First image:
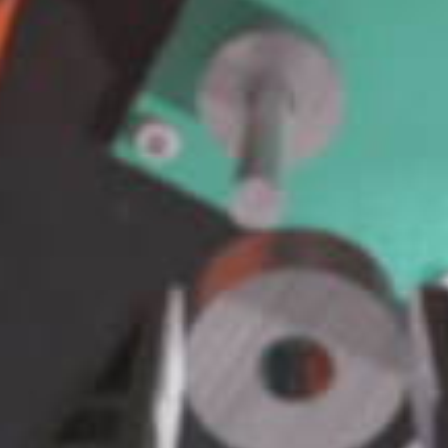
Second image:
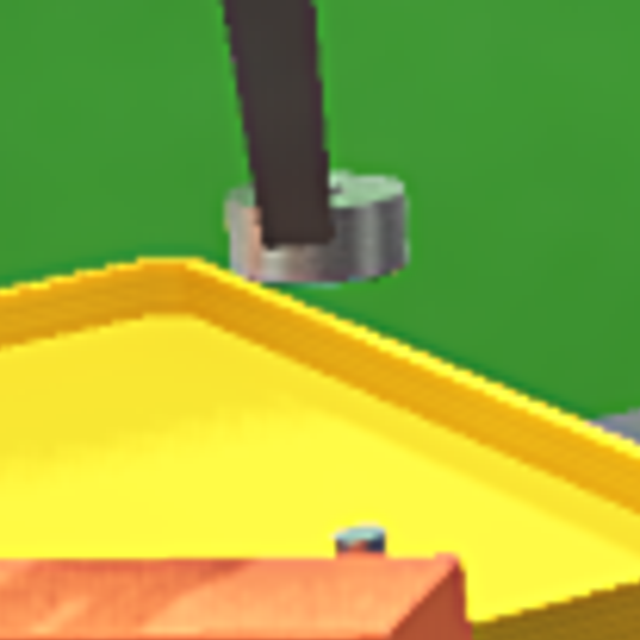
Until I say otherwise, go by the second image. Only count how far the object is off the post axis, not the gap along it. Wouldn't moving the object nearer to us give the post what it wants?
Yes

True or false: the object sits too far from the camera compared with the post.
True
